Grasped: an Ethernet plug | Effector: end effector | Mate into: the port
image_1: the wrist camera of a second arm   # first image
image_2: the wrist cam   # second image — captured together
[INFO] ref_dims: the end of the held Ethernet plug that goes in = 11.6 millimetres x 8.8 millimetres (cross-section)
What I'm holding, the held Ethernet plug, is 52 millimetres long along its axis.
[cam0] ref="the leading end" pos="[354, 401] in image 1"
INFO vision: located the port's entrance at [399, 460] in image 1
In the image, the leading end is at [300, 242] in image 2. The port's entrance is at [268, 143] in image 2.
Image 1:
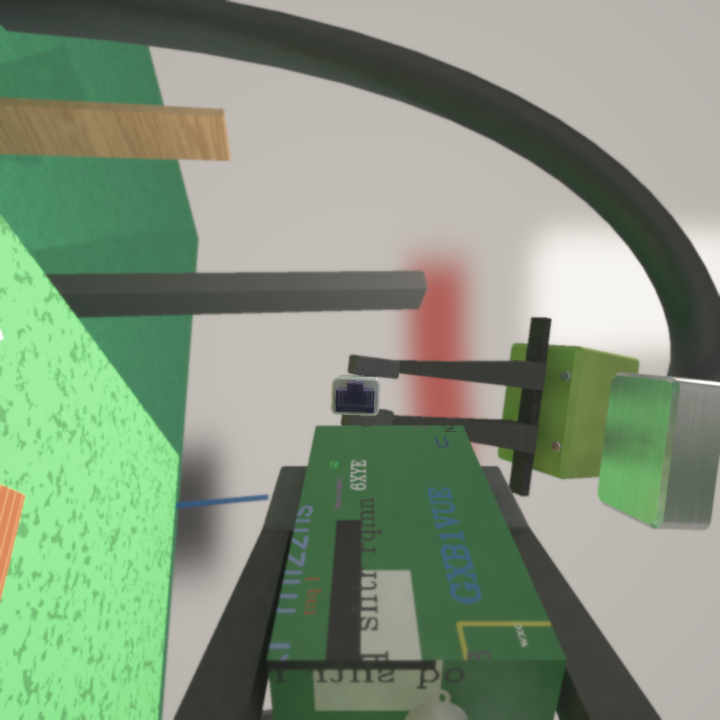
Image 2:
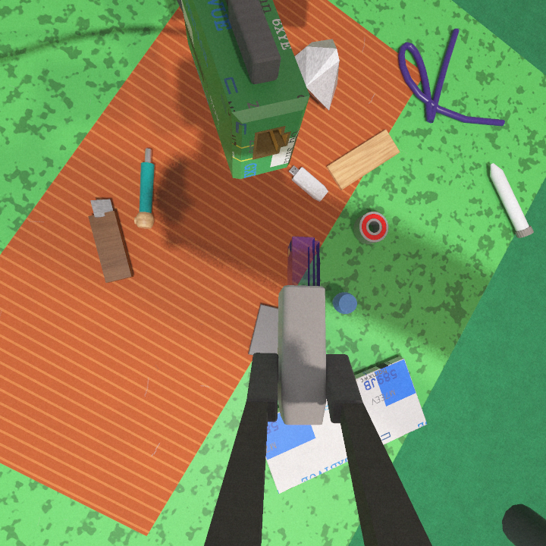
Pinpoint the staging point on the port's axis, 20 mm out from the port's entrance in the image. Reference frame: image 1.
[393, 421]
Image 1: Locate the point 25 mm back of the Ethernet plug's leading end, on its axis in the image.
[355, 394]
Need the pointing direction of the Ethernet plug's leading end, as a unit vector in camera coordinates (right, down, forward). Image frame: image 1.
[0.00, 0.00, -1.00]
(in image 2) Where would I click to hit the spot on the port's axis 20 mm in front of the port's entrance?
[290, 205]
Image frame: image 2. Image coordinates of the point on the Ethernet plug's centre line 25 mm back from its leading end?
[300, 323]
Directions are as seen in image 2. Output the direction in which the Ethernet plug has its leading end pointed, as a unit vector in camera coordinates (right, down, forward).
[0.02, -0.98, 0.20]
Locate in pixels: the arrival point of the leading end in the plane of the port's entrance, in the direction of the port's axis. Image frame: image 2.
[272, 161]
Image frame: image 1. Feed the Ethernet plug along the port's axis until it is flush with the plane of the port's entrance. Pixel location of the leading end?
[352, 451]
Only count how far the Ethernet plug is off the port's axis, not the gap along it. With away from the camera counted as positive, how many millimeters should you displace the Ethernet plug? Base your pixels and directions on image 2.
-11.5 mm
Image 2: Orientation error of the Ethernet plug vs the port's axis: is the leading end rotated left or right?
Right
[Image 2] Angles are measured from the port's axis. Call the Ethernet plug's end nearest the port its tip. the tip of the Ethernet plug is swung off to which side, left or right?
right
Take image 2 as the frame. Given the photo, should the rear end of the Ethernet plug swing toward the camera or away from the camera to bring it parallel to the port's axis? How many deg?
Away, 5.4 degrees
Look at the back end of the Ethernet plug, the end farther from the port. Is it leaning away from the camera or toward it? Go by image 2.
Toward it
